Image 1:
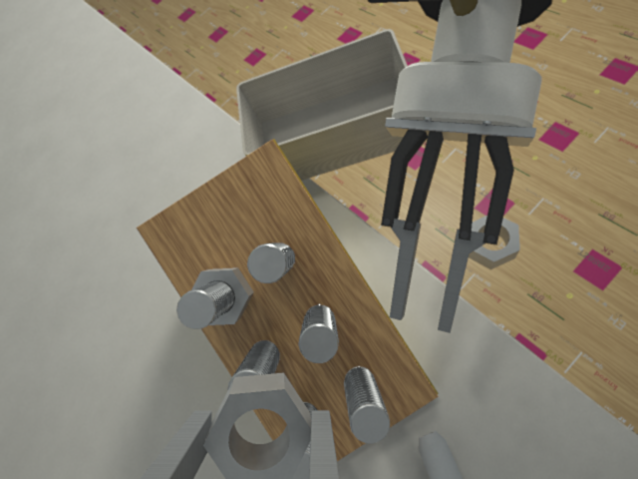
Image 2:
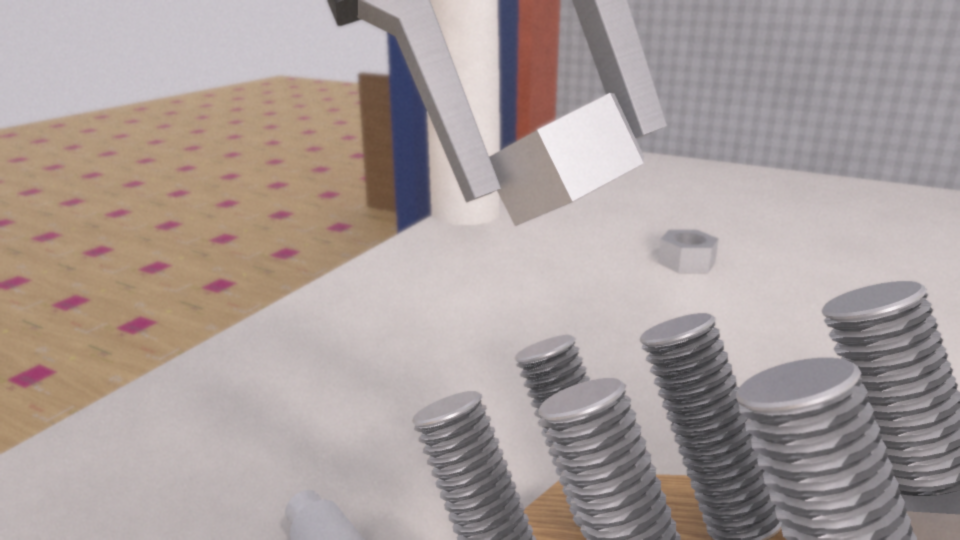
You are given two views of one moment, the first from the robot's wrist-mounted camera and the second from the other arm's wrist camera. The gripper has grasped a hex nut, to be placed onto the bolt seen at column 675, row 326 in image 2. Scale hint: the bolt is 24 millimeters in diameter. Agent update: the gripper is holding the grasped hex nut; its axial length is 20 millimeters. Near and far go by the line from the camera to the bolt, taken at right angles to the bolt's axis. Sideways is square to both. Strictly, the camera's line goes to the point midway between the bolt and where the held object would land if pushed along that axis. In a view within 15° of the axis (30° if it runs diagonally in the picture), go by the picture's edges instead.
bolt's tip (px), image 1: (247, 390)
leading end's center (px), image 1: (261, 416)
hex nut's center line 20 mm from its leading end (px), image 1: (259, 439)
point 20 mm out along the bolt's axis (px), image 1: (239, 405)
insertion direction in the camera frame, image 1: [0.01, 0.00, 1.00]
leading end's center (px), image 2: (581, 191)
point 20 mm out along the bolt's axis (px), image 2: (653, 264)
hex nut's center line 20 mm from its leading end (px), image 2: (550, 127)
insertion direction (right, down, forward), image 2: [0.35, 0.94, 0.07]
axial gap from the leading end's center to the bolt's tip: 48 mm
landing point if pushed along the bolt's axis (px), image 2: (637, 348)
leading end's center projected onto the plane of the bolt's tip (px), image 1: (274, 378)
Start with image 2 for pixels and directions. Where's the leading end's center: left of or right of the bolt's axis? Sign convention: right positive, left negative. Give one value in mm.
-13
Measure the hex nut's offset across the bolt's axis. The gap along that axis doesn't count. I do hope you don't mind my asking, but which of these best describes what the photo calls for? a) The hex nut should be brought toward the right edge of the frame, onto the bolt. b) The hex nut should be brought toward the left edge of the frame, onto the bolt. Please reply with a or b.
a
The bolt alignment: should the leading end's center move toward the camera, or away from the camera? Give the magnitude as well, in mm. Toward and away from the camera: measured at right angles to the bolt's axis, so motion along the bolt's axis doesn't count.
away, 13 mm
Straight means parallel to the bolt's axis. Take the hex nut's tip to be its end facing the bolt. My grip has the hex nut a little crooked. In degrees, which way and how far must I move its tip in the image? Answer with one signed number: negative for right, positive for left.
6.2°
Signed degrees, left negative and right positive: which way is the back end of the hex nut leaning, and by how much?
-6.2°
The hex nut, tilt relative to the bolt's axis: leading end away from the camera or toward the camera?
away
